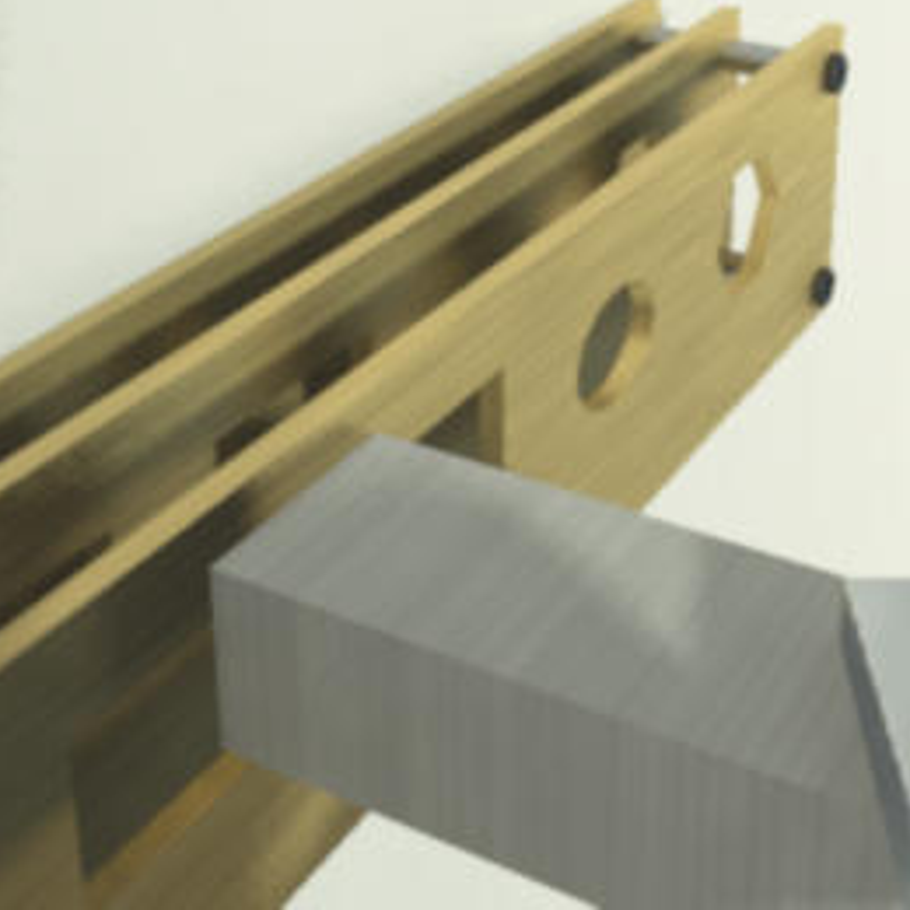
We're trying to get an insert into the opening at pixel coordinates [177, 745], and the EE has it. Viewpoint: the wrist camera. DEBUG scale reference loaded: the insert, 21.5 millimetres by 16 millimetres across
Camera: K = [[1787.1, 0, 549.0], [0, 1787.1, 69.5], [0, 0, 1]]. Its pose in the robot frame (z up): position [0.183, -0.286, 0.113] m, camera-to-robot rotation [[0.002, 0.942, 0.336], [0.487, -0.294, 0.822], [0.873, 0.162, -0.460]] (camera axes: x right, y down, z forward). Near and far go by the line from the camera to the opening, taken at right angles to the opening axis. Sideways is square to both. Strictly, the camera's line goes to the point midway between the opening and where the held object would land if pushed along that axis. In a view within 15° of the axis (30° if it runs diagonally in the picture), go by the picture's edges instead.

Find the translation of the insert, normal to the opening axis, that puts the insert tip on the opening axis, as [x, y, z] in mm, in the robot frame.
[11.0, -9.6, 0.0]

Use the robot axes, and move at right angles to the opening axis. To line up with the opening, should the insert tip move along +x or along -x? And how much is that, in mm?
+x, 11.0 mm

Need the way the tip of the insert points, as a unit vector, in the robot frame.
[0.00, 0.00, -1.00]
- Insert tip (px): (303, 583)
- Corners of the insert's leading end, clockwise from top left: (210, 567), (378, 432), (383, 596), (222, 748)
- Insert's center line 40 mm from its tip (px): (777, 755)
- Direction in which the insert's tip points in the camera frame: [-0.87, -0.16, 0.46]
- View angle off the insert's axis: 59.7 degrees
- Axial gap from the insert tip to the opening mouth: 5.8 mm
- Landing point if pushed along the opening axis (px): (245, 562)
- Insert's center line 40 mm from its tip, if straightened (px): (777, 755)
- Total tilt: 0.2 degrees
